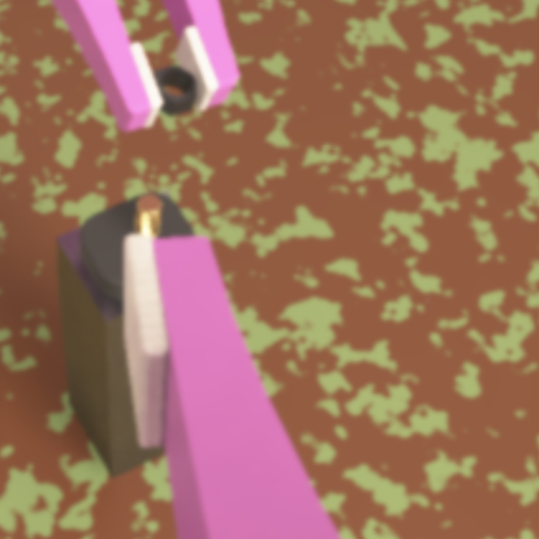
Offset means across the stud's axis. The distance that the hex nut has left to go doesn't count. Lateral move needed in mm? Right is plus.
-3 mm
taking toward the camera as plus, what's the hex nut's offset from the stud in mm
-1 mm
